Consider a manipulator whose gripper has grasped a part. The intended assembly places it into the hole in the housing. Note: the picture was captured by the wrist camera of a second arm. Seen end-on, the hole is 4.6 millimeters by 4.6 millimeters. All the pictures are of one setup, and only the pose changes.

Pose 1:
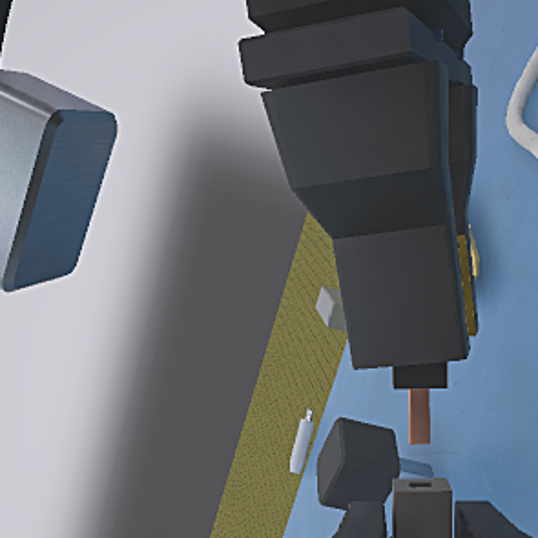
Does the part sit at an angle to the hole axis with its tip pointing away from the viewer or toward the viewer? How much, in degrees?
0°
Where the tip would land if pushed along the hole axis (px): [419, 484]
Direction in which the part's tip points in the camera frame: [0.02, 0.99, 0.14]

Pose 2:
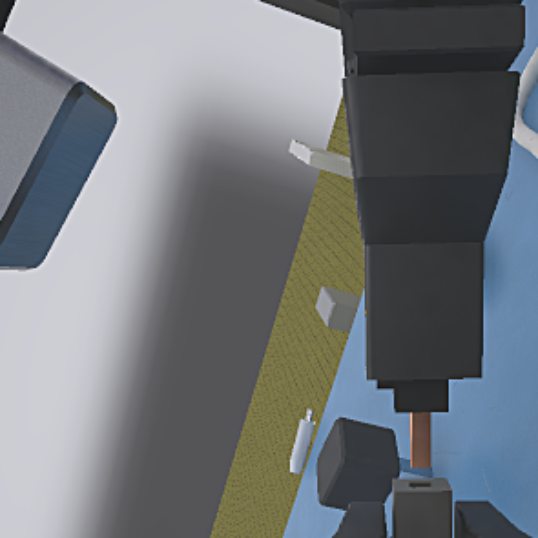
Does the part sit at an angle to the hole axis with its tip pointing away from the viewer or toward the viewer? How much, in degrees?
0°
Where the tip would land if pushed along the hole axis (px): [420, 484]
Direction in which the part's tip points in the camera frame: [0.02, 0.99, 0.14]

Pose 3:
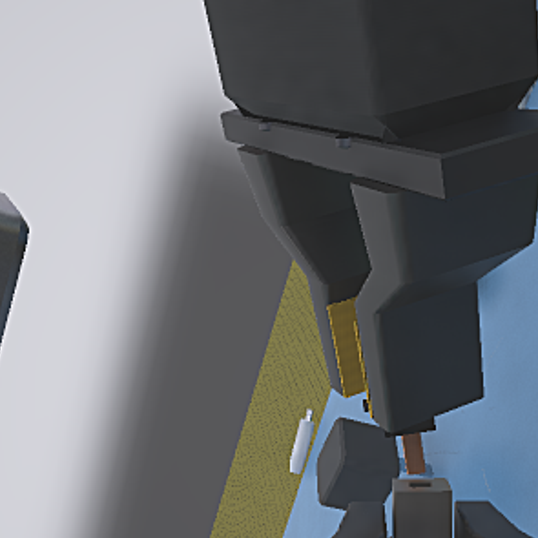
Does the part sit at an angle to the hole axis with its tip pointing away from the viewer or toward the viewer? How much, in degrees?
Away, 20°
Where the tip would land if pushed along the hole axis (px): [416, 474]
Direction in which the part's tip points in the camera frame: [0.17, 0.88, 0.45]

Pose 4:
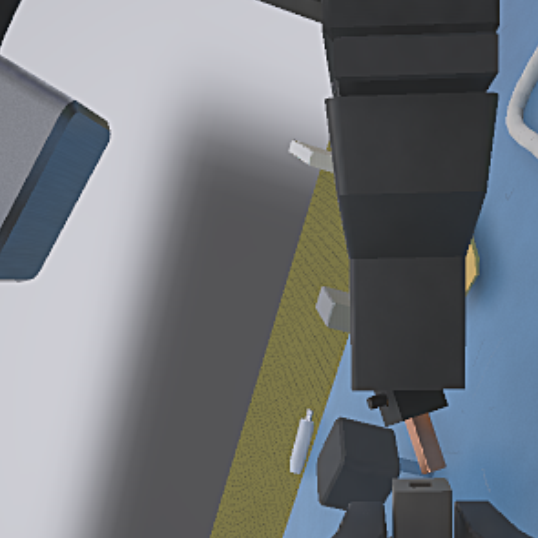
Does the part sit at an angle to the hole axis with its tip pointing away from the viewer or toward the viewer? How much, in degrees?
Toward, 9°
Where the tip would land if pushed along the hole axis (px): [434, 484]
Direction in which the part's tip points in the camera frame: [0.31, 0.95, -0.05]

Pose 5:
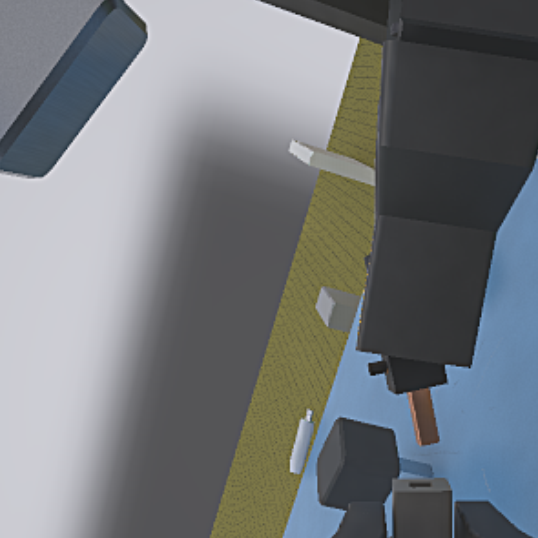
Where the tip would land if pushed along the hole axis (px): [428, 485]
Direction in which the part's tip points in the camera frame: [0.21, 0.97, 0.13]

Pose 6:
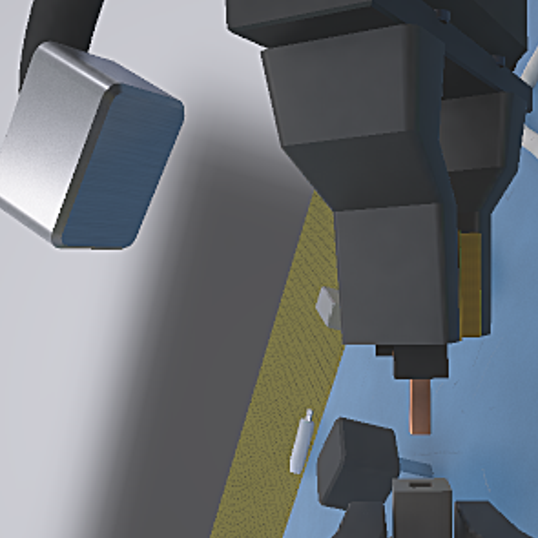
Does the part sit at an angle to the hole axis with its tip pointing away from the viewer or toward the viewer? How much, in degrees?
0°
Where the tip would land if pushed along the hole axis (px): [420, 484]
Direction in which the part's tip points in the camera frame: [0.03, 0.99, 0.15]

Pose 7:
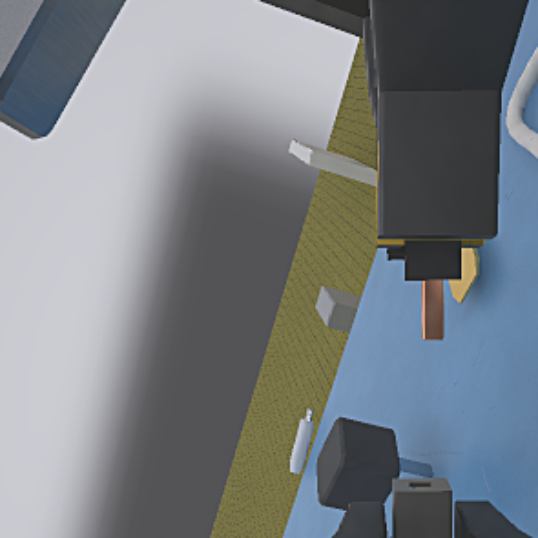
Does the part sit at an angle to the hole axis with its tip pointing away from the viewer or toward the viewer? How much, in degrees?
0°
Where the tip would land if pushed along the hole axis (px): [433, 484]
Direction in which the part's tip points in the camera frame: [0.02, 0.99, 0.14]
